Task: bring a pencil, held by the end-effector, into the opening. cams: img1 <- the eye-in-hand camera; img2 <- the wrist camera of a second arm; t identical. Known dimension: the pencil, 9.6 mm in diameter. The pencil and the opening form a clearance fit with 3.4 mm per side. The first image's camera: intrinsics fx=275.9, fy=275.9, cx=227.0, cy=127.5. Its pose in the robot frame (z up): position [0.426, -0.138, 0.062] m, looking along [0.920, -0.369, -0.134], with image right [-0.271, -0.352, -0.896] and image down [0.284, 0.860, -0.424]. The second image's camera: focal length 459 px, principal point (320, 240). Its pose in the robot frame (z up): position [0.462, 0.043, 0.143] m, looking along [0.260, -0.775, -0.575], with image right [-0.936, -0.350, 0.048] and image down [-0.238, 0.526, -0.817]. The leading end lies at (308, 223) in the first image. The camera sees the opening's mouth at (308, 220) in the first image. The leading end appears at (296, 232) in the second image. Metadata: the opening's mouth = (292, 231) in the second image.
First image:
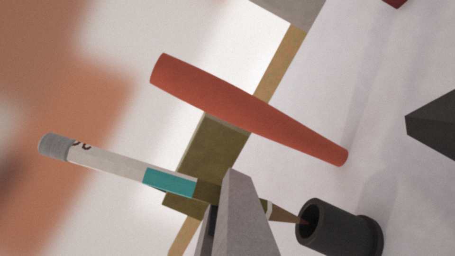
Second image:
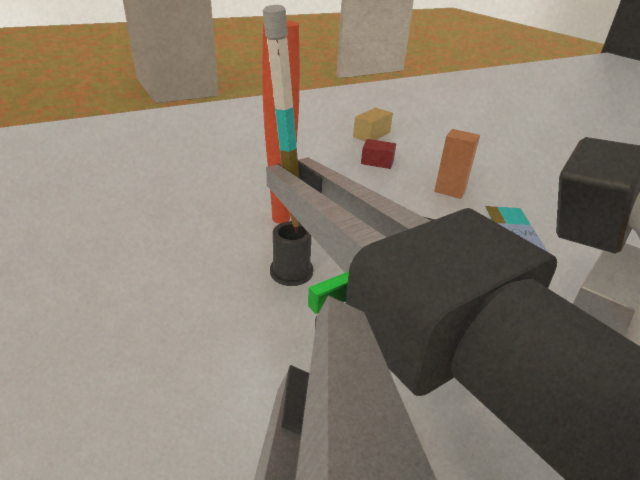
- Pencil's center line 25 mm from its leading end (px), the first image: (257, 207)
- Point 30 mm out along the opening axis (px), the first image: (251, 195)
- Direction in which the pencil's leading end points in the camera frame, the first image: [0.94, 0.32, 0.11]
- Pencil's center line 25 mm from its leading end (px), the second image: (293, 196)
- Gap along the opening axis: 1.4 mm
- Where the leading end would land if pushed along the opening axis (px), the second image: (296, 234)
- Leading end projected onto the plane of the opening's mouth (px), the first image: (311, 224)
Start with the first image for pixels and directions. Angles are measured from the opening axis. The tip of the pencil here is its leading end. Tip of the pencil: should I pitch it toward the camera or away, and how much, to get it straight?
Away, 3°
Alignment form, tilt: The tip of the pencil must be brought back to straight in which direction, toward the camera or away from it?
The tip must be brought back 3° away from the camera.
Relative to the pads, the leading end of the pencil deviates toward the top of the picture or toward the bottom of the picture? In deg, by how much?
7 deg up
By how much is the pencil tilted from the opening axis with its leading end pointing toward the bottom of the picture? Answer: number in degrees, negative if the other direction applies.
-6
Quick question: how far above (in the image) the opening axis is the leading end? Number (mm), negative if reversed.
-1.2
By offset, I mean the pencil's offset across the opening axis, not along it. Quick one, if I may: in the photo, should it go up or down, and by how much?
Up, 1.2 mm
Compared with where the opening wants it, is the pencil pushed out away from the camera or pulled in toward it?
Pulled in
